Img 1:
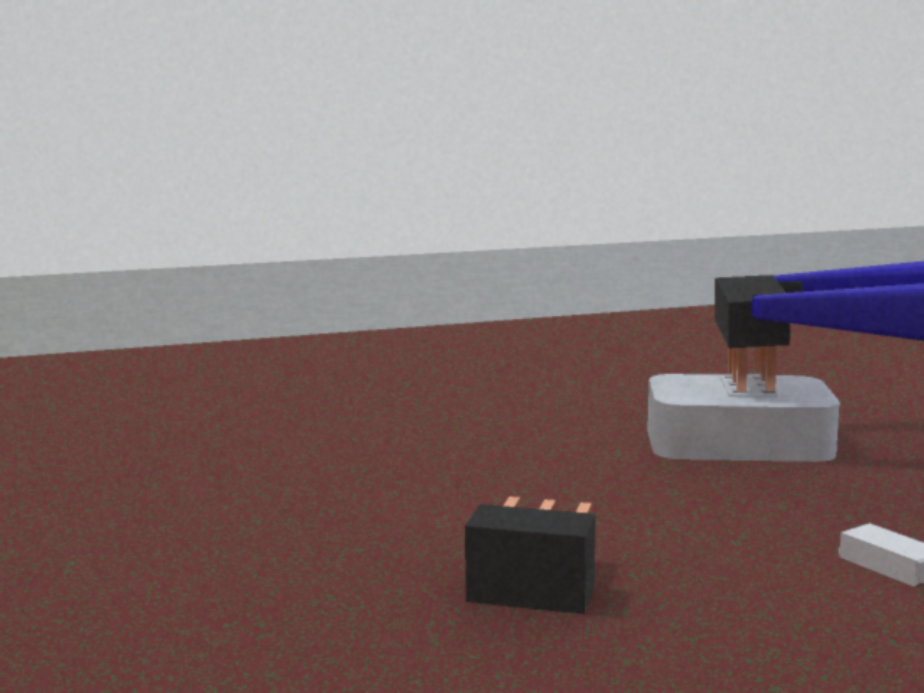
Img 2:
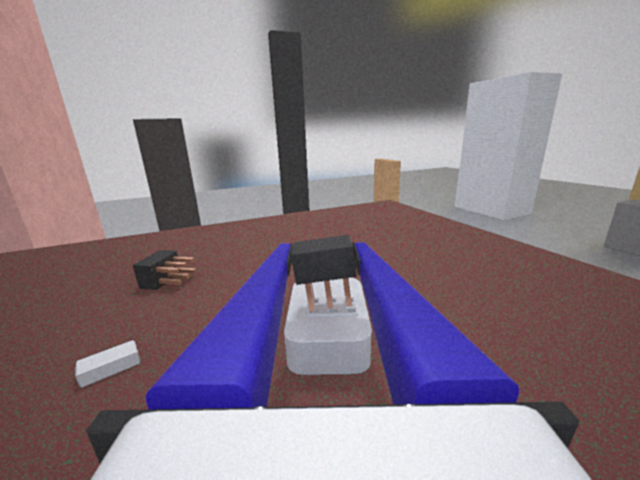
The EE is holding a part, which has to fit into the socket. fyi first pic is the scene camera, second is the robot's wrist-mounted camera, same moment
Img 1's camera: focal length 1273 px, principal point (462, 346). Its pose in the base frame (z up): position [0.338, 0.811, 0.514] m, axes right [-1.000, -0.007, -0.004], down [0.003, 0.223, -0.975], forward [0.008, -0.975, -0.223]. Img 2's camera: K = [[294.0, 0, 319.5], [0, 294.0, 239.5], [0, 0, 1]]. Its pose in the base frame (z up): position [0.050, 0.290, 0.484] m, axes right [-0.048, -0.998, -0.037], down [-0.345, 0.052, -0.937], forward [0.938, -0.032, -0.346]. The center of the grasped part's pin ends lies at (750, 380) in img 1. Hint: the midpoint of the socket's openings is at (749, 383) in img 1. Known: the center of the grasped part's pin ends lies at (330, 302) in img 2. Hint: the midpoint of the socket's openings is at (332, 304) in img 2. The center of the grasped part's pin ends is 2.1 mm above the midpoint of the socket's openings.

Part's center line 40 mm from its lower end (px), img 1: (751, 290)
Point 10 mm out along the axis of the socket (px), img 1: (750, 361)
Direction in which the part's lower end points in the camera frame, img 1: [0.07, 0.94, 0.32]
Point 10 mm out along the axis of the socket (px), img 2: (331, 291)
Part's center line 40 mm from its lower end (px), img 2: (321, 245)
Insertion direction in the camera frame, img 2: [0.04, 0.94, 0.35]
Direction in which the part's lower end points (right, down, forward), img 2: [0.14, 0.95, 0.29]
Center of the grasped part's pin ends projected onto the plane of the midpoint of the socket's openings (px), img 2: (330, 305)
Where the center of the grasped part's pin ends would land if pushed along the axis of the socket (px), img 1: (750, 384)
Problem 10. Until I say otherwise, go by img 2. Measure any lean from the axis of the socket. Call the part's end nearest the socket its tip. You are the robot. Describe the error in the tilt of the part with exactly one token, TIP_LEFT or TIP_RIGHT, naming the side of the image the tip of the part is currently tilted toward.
TIP_RIGHT
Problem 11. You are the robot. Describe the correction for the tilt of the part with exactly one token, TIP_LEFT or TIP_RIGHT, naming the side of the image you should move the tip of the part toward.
TIP_LEFT
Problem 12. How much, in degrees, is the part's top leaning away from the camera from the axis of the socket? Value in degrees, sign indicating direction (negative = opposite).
+3
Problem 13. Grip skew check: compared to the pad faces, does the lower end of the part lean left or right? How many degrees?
Right, 8 degrees
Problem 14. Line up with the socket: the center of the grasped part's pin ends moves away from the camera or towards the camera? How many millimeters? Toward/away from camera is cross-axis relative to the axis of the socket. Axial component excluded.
0 mm
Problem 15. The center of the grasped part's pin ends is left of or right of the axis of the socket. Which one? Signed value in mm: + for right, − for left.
-1
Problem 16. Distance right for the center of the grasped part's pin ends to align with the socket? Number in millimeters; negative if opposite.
+1
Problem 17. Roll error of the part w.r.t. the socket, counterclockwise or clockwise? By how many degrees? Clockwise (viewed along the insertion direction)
Counterclockwise, 2 degrees
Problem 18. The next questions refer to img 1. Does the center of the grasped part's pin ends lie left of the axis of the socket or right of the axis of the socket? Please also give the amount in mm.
Right, 1 mm
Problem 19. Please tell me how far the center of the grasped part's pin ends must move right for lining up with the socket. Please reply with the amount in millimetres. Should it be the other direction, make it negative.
-1
